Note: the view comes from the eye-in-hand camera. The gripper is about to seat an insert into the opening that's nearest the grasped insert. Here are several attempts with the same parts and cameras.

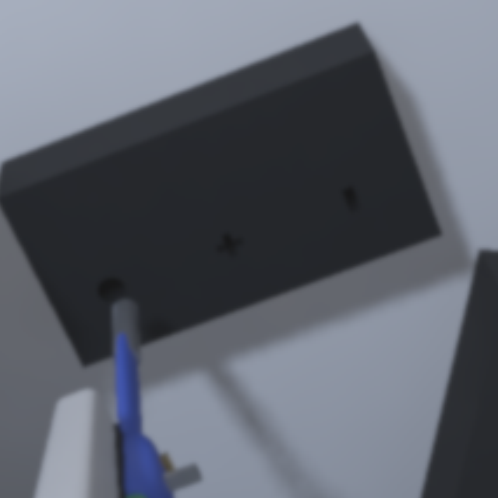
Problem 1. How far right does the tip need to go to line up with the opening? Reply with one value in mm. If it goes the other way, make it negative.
-1.8

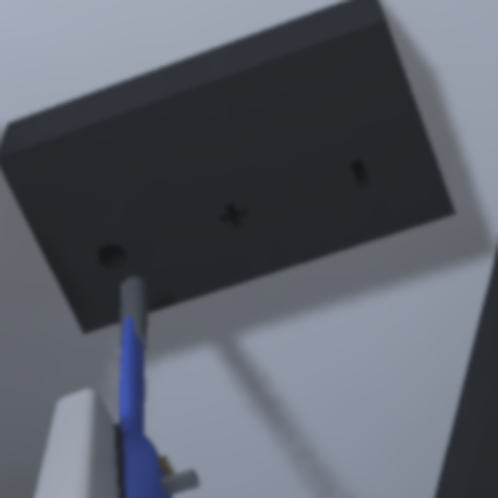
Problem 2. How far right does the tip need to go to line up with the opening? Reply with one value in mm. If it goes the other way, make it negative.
-3.6

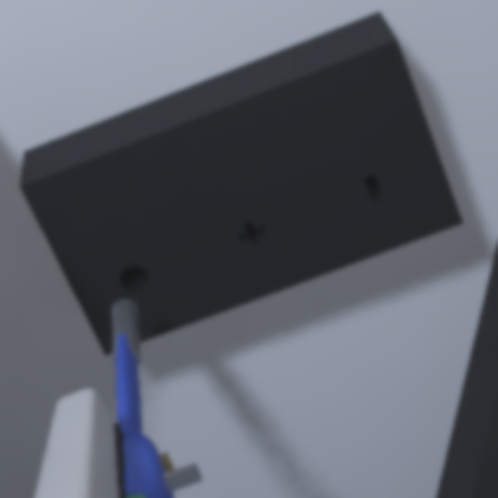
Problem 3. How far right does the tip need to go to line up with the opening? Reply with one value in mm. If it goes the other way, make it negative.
1.5

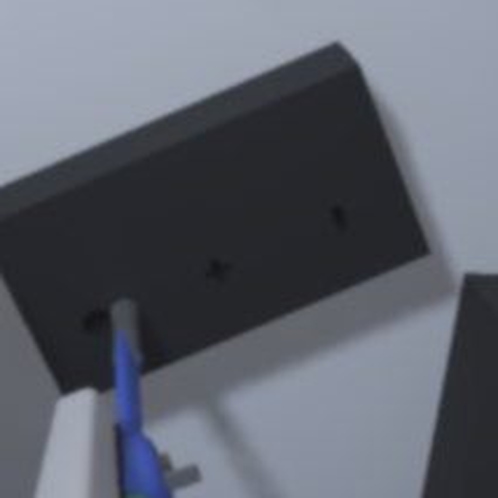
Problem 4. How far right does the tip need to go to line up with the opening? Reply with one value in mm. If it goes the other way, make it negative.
-4.1

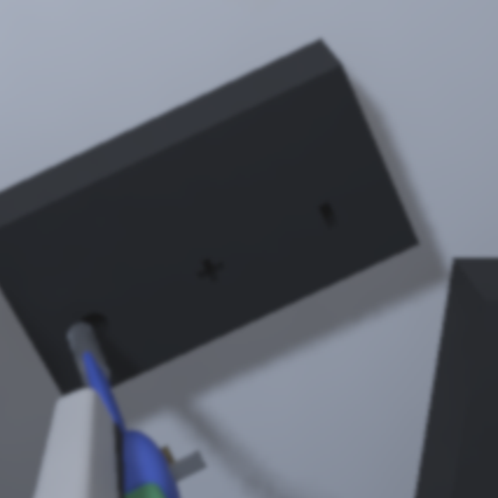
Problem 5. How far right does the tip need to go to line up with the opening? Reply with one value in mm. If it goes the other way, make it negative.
2.0
